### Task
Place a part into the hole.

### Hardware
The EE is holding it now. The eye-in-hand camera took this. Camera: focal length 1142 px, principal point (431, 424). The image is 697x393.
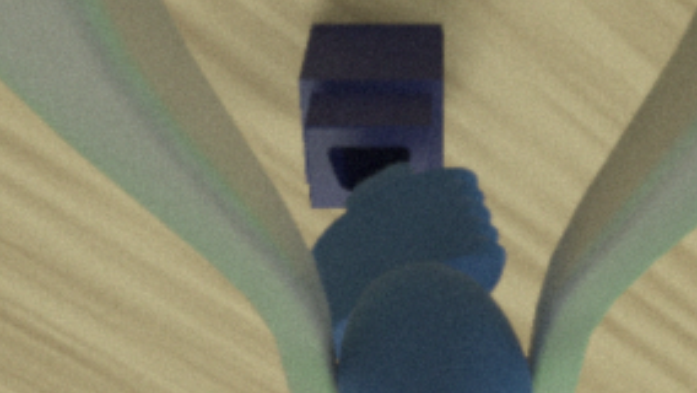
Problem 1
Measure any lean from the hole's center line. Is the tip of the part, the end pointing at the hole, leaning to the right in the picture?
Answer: No
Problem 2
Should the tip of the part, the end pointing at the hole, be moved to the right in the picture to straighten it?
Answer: Yes
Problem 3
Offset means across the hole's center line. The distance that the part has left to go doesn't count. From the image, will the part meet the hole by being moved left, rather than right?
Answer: Yes
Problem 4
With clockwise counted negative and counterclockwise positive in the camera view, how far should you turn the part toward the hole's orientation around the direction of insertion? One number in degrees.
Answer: -28°
